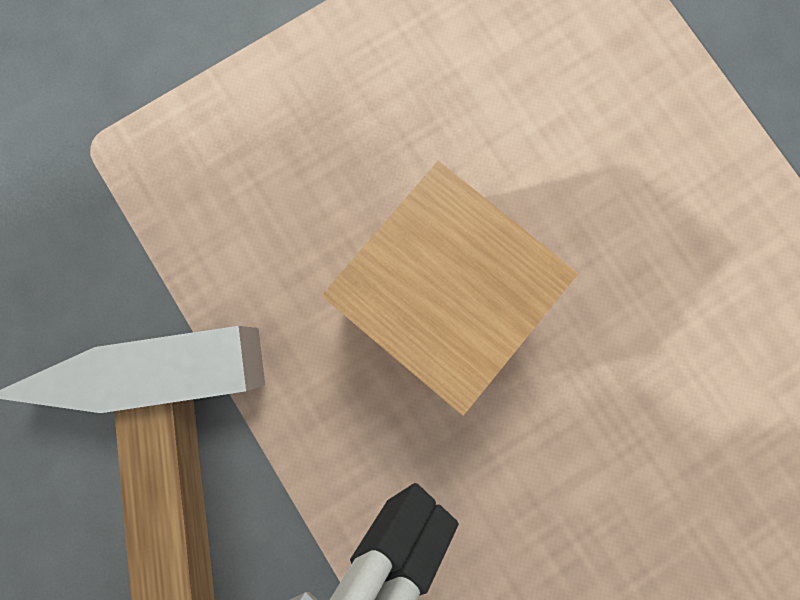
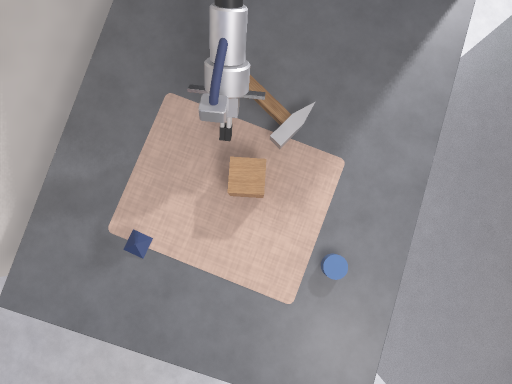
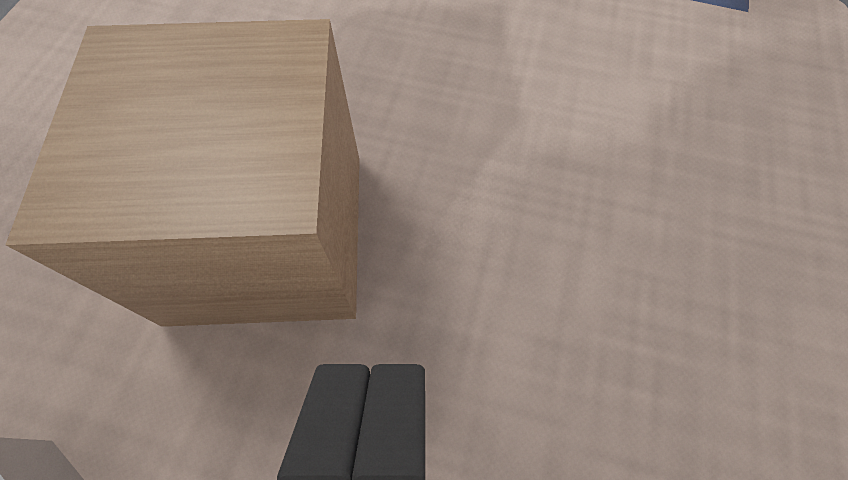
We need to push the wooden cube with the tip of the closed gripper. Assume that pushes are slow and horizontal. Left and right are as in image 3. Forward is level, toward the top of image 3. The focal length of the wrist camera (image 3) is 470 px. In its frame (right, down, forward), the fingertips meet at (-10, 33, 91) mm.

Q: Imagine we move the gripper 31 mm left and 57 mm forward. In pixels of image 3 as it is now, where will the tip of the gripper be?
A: (258, 167)

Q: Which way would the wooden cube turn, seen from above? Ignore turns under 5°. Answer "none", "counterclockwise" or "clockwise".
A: counterclockwise
